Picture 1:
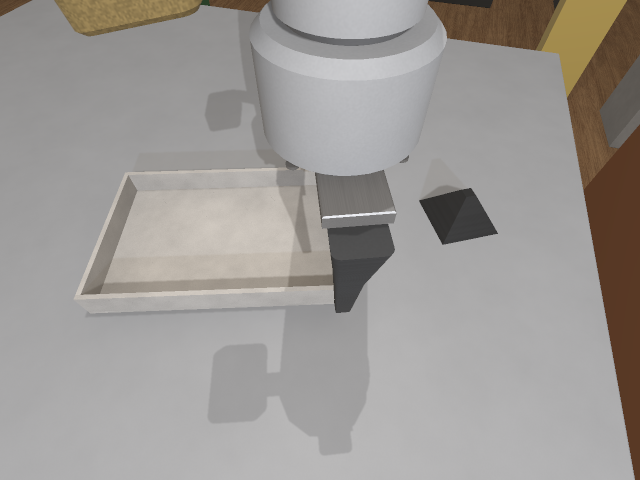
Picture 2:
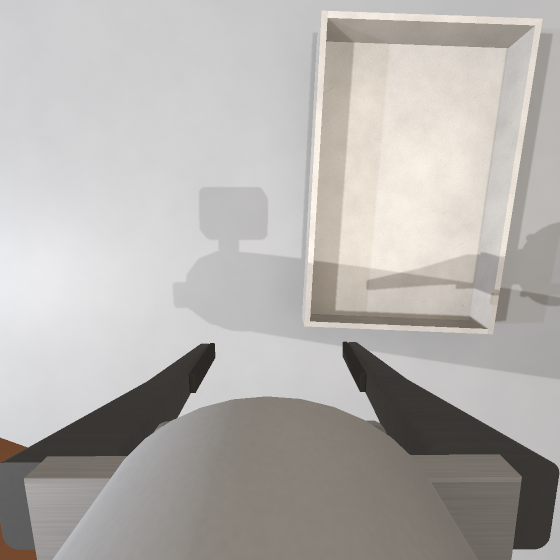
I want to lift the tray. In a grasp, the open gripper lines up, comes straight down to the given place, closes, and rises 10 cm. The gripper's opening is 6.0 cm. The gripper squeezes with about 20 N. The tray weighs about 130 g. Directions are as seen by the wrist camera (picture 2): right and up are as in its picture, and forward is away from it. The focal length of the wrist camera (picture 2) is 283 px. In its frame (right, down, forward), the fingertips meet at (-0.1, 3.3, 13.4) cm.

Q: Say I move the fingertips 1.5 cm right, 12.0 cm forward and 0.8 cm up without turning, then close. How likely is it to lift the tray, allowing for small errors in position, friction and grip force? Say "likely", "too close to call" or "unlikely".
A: unlikely

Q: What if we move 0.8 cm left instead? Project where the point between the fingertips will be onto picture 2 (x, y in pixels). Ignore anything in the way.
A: (262, 349)

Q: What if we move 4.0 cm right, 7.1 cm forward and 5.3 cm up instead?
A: (334, 252)

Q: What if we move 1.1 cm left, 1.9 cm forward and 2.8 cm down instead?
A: (258, 392)

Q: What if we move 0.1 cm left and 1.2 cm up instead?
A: (275, 324)

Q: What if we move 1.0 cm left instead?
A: (257, 349)

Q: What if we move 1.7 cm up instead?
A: (278, 313)

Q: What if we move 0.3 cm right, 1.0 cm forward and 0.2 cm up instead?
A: (285, 340)

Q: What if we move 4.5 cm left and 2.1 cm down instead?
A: (183, 394)
